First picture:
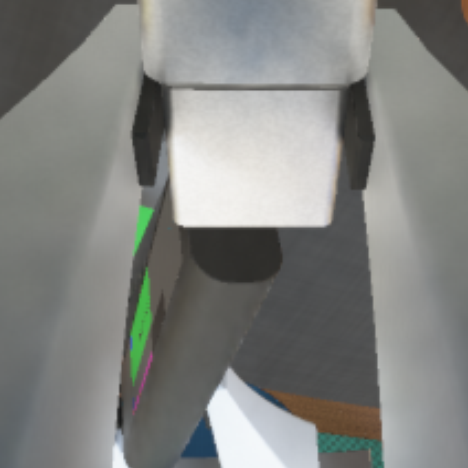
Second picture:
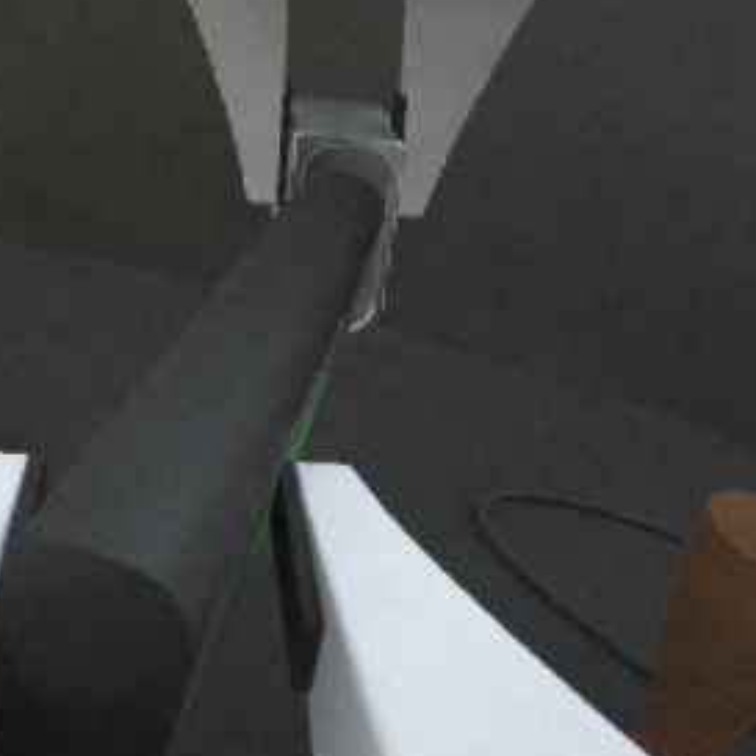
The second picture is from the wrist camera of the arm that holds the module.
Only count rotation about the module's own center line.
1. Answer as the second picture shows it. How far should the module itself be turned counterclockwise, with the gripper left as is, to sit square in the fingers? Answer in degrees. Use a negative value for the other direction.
8.0

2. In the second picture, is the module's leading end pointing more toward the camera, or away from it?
Away

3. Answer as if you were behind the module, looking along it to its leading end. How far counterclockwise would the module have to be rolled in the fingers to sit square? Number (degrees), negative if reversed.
8.0

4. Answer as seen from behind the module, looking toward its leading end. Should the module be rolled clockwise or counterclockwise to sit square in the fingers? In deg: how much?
Counterclockwise, 8.0°

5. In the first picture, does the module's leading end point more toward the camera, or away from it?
Toward
